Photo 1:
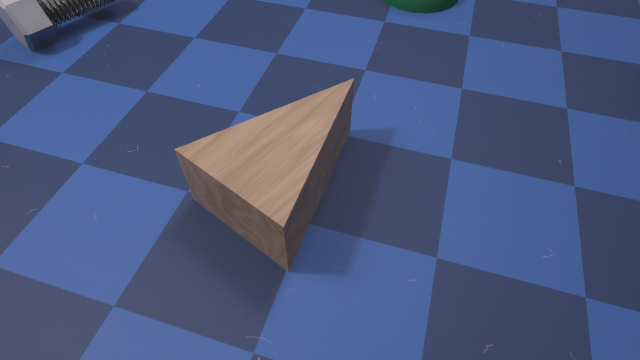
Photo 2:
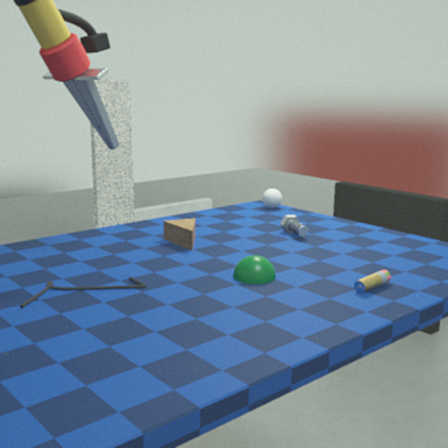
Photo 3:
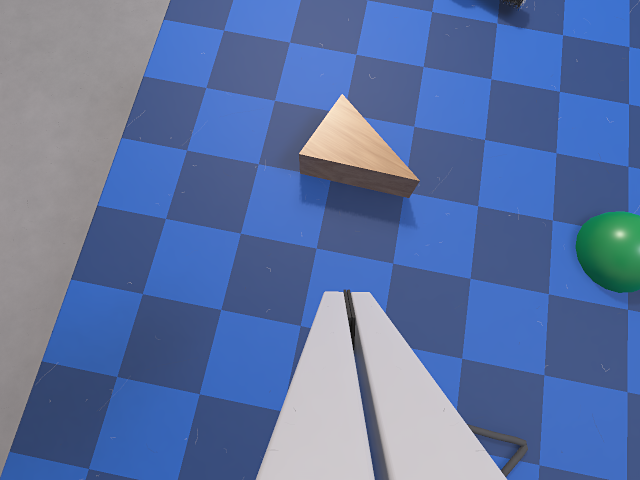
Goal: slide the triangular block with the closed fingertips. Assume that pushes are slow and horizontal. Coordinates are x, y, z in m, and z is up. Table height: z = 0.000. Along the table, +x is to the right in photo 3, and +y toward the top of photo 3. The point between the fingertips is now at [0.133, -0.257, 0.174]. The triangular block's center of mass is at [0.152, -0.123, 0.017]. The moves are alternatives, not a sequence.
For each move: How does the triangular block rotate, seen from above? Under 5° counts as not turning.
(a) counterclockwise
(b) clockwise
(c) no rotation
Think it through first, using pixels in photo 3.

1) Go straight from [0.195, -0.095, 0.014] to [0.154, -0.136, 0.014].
Center of mass: [351, 152]
Path: [405, 121] to [352, 170]
Looking along the push, its line passes 0.010 m left of the center of mass.
Pushing on the left turns it clockwise.
Answer: b

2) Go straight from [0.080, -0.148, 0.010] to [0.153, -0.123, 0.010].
Center of mass: [351, 152]
Path: [255, 186] to [351, 156]
The line of the push goes through the center of mass.
The fingertip meets that side 46° from head-on, so it slides along it, and the force ends up left of the center of mass.
That turns it clockwise.
Answer: b
